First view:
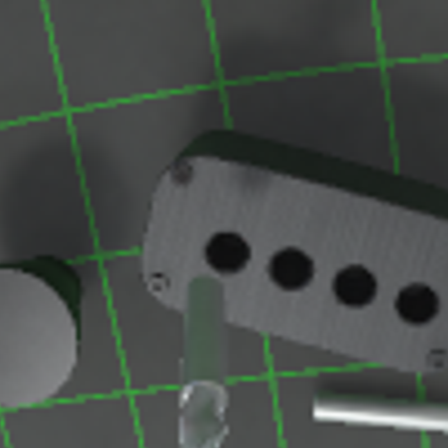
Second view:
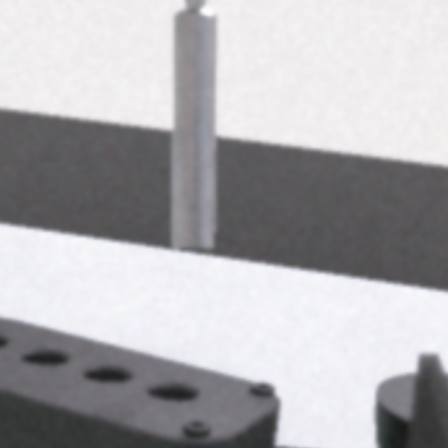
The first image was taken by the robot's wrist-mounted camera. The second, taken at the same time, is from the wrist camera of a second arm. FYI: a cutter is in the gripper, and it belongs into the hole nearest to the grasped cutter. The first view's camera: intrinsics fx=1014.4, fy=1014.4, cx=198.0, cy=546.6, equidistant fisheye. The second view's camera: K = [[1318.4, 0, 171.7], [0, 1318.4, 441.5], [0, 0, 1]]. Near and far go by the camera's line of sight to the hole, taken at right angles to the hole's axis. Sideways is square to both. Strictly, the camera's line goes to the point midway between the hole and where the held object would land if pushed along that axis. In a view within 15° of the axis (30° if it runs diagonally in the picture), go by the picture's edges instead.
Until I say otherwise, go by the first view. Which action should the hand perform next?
Tilt the cutter's rear end 9° left and 6° to the near side, pivoting on its leading end. Shift the cutter 1 mm right and 1 mm to the near side. Then slide it straight in.
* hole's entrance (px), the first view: (227, 252)
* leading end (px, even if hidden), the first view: (205, 290)
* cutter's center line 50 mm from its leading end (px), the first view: (203, 437)
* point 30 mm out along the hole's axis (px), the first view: (210, 294)
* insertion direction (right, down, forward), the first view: [0.13, -0.53, 0.84]
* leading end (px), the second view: (192, 250)
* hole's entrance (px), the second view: (172, 391)
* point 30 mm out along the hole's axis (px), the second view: (186, 231)
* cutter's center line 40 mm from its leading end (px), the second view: (195, 12)
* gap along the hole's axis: 27 mm
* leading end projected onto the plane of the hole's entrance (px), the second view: (180, 392)
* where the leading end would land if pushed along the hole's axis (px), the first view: (220, 253)
